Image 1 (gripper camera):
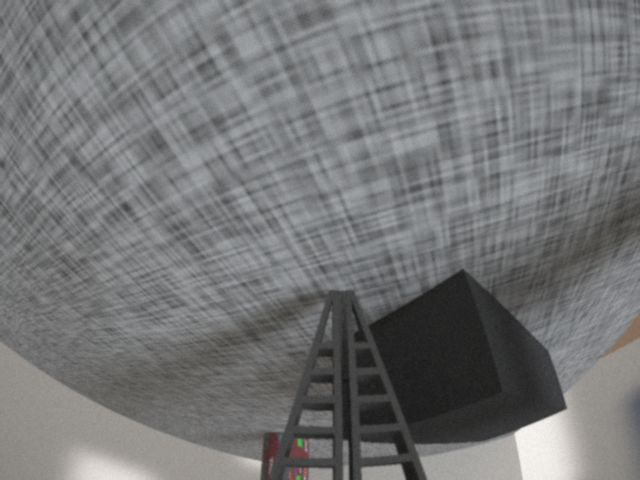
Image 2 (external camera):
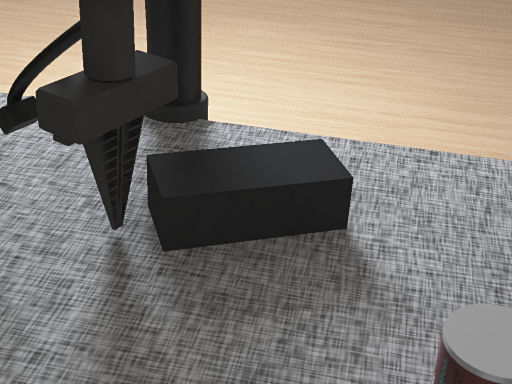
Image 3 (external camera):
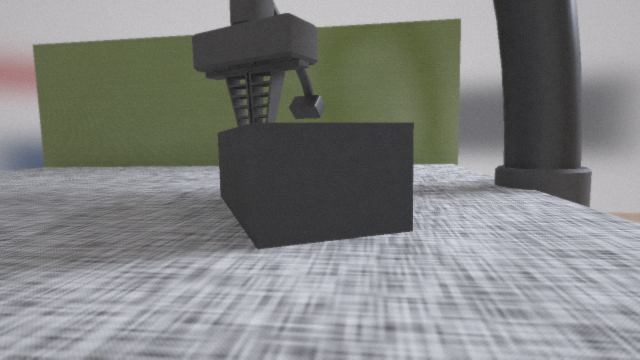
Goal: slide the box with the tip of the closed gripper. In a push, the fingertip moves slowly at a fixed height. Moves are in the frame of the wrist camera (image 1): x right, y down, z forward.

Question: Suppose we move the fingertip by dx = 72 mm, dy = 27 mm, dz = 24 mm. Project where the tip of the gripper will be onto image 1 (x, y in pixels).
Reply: (458, 326)

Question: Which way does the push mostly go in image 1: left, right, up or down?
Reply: right

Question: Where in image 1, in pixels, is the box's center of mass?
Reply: (480, 388)

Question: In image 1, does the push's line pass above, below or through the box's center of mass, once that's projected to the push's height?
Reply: Above it

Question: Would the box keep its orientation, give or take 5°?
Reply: No.
